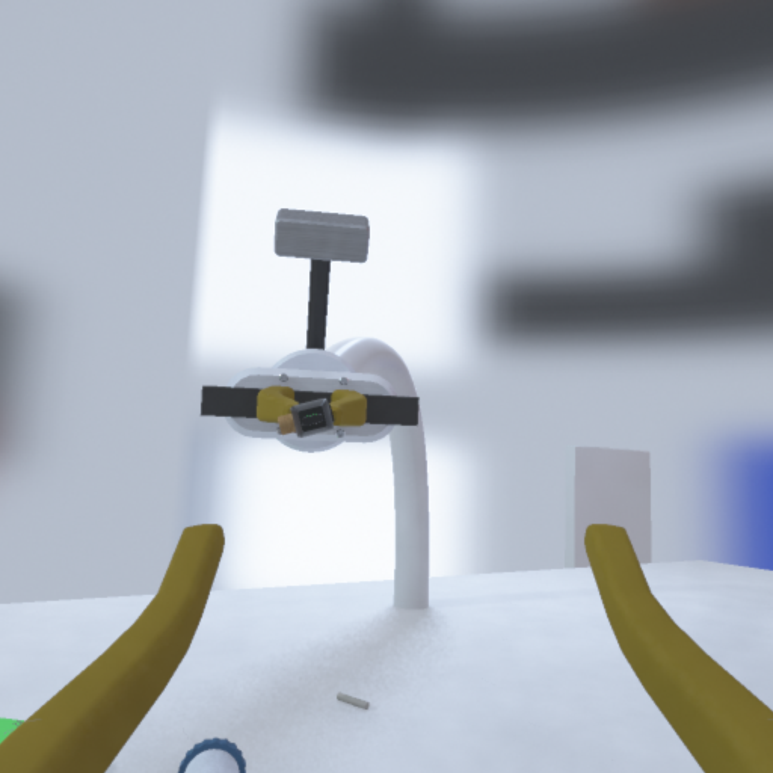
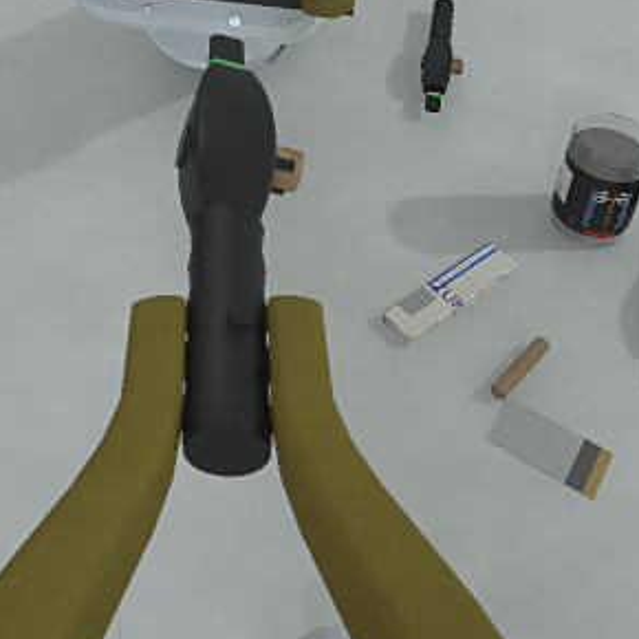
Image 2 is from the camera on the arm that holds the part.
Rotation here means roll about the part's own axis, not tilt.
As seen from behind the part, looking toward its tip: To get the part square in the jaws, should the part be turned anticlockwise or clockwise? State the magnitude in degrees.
17.1° anticlockwise
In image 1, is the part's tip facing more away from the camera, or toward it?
toward
